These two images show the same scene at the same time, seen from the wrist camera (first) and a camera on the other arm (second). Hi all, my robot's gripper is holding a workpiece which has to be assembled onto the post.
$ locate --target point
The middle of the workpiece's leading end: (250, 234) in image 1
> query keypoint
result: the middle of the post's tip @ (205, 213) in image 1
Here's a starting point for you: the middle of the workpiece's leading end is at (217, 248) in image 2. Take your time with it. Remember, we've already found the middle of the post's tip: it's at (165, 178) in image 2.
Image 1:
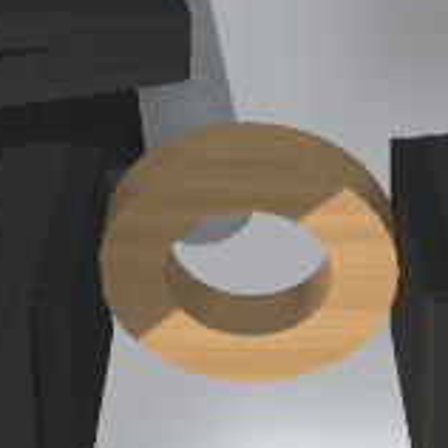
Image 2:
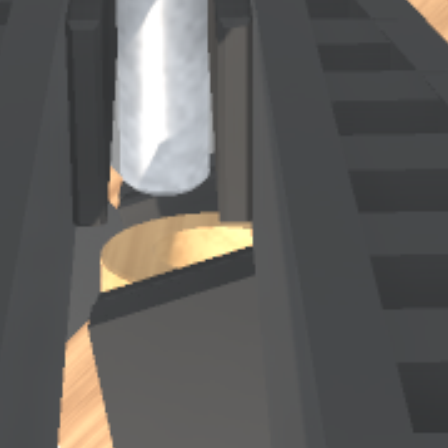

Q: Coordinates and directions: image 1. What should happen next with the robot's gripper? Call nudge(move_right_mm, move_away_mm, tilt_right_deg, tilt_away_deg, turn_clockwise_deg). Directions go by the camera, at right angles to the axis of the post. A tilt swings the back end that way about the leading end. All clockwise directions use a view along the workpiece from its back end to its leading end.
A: nudge(-3.1, 4.3, 10, 2, 0)

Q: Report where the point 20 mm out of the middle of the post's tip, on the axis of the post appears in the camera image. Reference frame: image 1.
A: (238, 400)

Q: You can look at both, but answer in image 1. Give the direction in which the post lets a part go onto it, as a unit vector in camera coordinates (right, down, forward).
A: [-0.16, -0.54, 0.83]

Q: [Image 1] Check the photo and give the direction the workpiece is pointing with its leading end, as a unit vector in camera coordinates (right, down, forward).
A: [0.01, -0.54, 0.84]

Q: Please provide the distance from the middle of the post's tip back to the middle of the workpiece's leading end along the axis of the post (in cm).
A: 0.82 cm

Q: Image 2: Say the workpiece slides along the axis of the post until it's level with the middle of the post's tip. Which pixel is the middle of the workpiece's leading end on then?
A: (216, 165)

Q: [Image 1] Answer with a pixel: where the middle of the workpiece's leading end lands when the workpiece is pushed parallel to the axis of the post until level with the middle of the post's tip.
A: (236, 165)

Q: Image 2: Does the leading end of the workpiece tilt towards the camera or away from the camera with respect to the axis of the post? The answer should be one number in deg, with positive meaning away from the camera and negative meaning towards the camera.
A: 10

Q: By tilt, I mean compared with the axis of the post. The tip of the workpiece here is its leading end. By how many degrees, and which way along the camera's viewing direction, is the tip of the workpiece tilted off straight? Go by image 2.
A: 10° away from the camera
